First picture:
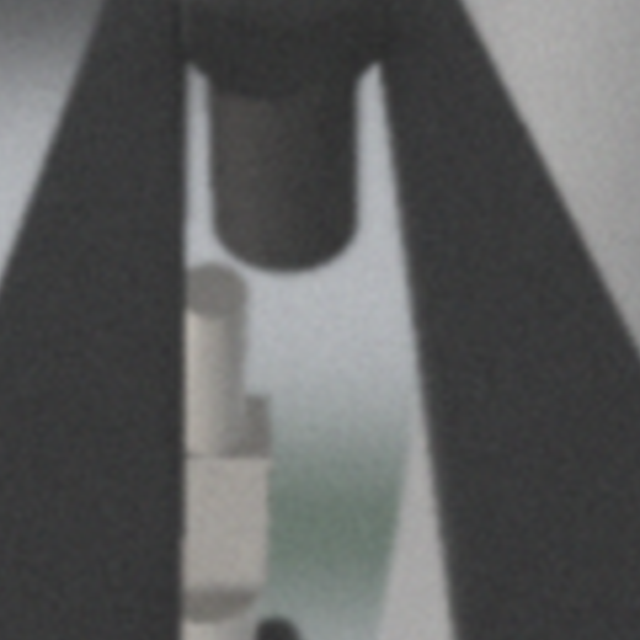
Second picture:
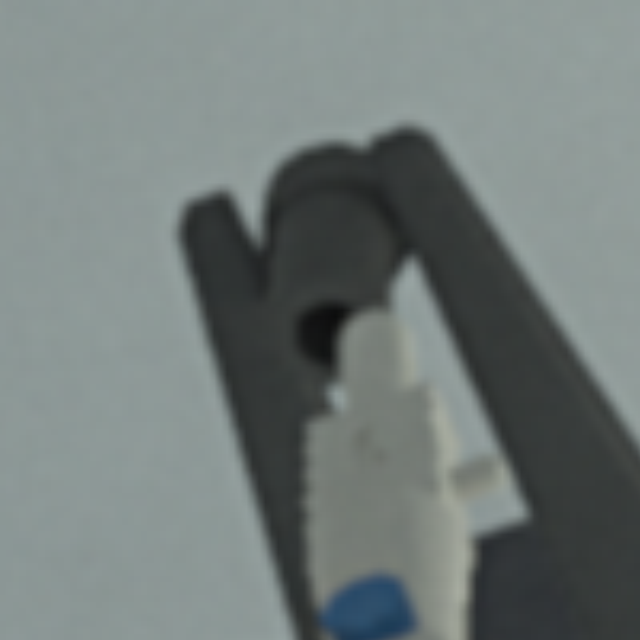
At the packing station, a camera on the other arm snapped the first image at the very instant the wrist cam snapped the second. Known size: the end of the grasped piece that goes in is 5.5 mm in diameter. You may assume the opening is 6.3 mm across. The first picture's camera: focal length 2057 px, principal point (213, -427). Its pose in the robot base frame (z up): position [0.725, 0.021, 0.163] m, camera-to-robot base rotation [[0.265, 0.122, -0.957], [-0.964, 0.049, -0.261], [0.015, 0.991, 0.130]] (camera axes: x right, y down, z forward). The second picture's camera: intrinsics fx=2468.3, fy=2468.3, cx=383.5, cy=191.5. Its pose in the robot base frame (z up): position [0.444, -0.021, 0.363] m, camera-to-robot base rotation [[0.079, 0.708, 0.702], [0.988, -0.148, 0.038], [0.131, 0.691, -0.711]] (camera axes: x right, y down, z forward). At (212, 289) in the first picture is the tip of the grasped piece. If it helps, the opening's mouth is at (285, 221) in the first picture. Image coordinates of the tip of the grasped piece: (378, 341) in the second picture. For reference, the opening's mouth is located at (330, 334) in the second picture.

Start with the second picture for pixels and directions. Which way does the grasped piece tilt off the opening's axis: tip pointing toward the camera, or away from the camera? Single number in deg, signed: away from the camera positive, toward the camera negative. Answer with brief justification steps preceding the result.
Tip at (378, 341)
30 mm back along its center line: (388, 540)
If it were straight, that would be at (375, 560)
The difference has a component of 20.5 px toward the camera
At about 12.63 px/mm, that's 20.5 / 12.63 = 1.6 mm
Its rear end leans asin(1.6 / 30) = 3° that way, so its tip points away from the camera
=> 3
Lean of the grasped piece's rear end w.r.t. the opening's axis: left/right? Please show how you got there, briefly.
Tip at (378, 341)
30 mm back along its center line: (388, 540)
If it were straight, that would be at (375, 560)
The difference has a component of 12.3 px right
At about 15.04 px/mm, that's 12.3 / 15.04 = 0.8 mm
Its rear end leans asin(0.8 / 30) = 2° that way, so its tip points left
=> Right
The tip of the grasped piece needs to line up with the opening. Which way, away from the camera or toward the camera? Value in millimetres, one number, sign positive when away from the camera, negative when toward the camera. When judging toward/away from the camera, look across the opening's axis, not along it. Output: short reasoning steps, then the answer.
The second picture: tip at (378, 341), opening at (330, 334)
The first picture: tip at (212, 289), opening at (285, 221)
Let g be the gap along the axis, d the offset away from the second picture's camera, and s the offset to the right in the second picture
s ≈ 3.8 mm
In the second picture it looks 0.4 mm out along the axis: 0.48 g + 0.88 d - 0.02 s = 0.4
In the first picture it looks 4.8 mm out along the axis: 0.71 g + 0.64 d + 0.29 s = 4.8
Solving: g = 9.3 mm, d = -4.5 mm
=> 4.5
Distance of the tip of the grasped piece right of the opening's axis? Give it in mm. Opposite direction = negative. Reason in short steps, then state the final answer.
Tip at (378, 341), opening at (330, 334)
Gap along the axis ≈ 9.4 mm
Pushed straight in, it lands at (378, 285)
Its miss has a component of 46.7 px right
Scale that way ≈ 12.28 px/mm
Offset = 46.7 / 12.28 = 3.8 mm
=> 3.8
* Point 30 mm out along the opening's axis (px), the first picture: (288, 510)
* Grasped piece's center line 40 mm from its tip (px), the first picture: (201, 623)
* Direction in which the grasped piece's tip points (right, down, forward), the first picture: [0.02, -0.87, -0.50]
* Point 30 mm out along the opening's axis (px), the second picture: (321, 539)
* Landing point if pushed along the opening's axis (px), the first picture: (209, 193)
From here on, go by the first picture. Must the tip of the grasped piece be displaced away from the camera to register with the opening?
No
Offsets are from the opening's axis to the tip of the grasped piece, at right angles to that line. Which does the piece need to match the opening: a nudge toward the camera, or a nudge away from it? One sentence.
It needs a nudge toward the camera.
